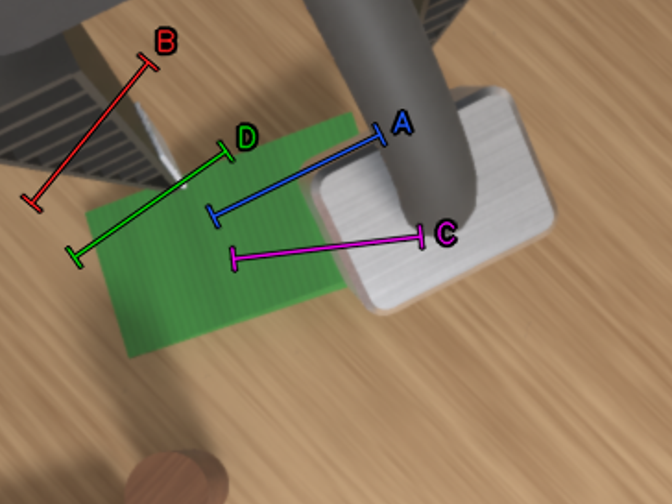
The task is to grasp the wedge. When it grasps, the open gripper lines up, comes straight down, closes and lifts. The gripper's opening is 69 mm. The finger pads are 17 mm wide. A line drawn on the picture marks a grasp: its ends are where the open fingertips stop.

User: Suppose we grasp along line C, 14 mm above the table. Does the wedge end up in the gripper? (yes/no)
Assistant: no
